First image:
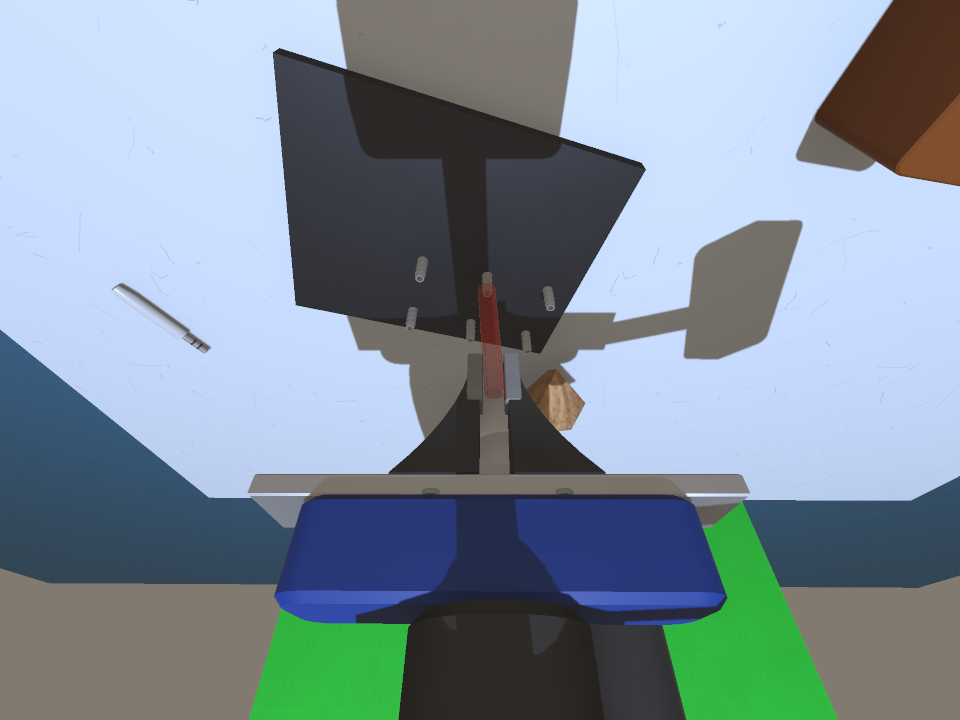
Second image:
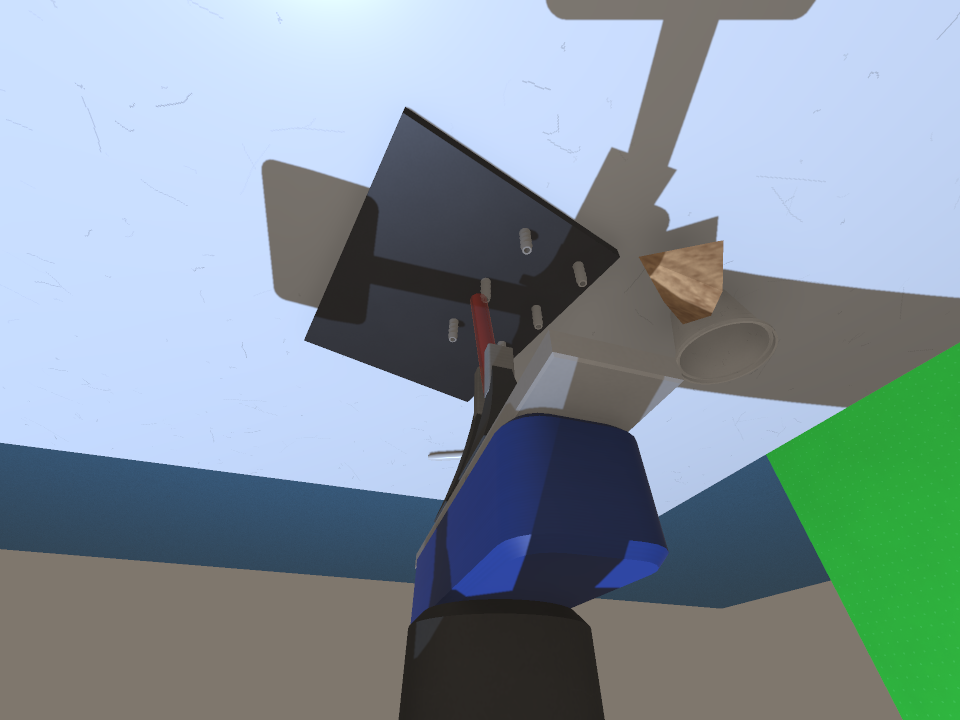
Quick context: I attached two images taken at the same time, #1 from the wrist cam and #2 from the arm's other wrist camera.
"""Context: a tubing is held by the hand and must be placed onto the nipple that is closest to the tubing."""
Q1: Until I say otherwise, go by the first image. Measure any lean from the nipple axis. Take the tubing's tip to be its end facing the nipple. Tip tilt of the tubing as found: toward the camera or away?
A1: As found, the tip is tilted 6° toward the camera.

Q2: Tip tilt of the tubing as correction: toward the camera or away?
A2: As correction, the tip should be tilted 6° away from the camera.

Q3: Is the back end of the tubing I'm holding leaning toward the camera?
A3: No.

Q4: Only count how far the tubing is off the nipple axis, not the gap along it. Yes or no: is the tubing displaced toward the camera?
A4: Yes

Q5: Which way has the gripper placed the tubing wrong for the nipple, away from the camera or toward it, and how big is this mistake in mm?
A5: Toward the camera, 3 mm.

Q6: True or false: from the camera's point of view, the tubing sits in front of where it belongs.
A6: True

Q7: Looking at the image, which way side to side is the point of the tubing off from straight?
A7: Left

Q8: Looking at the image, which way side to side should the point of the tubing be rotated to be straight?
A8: Right
